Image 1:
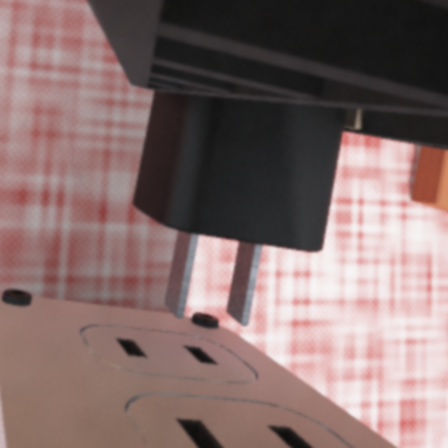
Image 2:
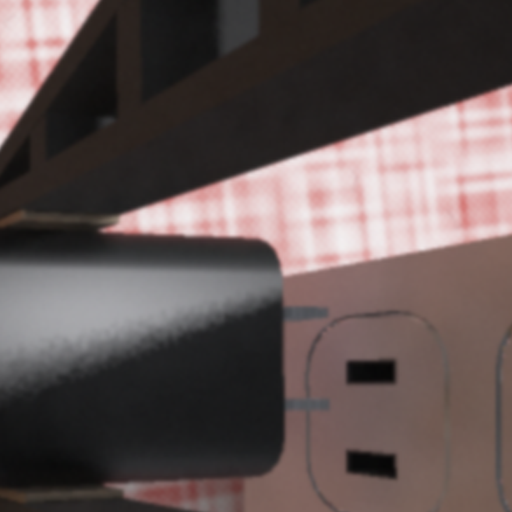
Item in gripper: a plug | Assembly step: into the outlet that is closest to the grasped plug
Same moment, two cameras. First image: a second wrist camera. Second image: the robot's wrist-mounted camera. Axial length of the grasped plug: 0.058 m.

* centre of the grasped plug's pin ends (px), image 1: x=205, y=316
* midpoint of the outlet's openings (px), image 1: x=166, y=351
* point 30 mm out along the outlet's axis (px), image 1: x=194, y=176
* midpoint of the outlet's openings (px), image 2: x=370, y=418
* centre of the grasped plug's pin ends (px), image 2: x=312, y=359
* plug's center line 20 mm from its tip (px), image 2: x=191, y=359
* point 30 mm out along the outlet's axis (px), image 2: x=172, y=422
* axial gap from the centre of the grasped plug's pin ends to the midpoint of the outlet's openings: 5.5 mm
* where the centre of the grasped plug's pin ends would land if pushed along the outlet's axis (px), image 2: x=346, y=359
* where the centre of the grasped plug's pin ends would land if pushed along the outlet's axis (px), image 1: x=200, y=347

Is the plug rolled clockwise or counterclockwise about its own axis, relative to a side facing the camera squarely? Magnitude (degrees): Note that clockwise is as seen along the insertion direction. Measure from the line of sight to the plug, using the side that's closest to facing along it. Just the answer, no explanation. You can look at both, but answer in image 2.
2° counterclockwise

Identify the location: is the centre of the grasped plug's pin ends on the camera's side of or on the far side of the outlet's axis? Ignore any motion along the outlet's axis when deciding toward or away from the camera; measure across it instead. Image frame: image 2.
far side

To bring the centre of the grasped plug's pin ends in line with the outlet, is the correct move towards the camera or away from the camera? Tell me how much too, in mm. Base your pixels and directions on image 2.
3.9 mm towards

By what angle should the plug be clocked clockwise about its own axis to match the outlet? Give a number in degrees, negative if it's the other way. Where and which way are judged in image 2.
1

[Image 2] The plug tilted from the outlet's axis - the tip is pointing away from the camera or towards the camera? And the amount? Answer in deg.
4° away

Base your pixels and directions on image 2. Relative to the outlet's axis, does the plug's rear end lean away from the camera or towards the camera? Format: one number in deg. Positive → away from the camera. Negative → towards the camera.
-4

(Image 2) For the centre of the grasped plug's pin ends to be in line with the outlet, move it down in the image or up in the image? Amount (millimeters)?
8.3 mm down

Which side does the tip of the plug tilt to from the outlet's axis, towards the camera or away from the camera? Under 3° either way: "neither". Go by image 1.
away

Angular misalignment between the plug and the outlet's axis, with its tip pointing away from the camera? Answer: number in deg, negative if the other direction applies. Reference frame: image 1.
4
